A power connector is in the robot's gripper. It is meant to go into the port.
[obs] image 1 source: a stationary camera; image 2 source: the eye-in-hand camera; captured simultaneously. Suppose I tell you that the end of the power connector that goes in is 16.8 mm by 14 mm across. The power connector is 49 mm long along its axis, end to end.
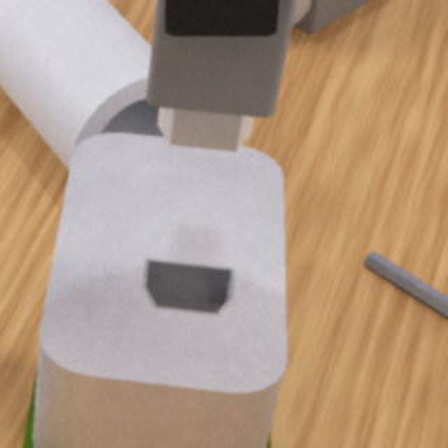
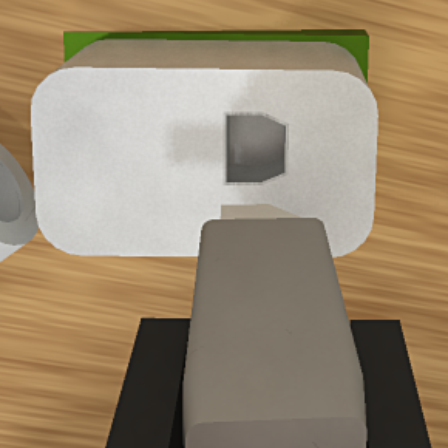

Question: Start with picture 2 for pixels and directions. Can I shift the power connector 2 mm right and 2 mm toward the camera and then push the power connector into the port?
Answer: Not yet. That move goes the wrong way. Tilt the power connector's tail end 3 deg left, pivoting on its leading end. Move the power connector 2 mm left and 2 mm toward the camera. Then push it straight in.
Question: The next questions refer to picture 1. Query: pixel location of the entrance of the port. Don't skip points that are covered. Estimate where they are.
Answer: (188, 287)
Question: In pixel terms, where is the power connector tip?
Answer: (204, 126)
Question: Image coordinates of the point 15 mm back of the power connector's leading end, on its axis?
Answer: (215, 56)
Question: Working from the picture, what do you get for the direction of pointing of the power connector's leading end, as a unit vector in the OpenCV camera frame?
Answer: [-0.02, 0.70, 0.72]
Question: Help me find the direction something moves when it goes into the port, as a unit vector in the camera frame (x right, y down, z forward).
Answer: [-0.03, 0.74, 0.68]
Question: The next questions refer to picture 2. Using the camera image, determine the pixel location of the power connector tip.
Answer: (260, 247)
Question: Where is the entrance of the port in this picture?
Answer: (255, 149)
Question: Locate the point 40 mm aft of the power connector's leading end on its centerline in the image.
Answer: (271, 436)
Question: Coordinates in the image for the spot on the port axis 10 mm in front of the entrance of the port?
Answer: (254, 166)
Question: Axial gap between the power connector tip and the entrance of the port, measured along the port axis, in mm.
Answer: 40 mm
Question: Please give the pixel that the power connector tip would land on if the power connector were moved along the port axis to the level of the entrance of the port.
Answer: (264, 156)
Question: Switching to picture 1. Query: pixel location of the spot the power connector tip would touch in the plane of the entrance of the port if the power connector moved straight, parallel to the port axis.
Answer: (178, 293)
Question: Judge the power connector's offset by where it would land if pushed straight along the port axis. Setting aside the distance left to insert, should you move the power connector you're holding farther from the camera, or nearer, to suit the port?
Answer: Farther
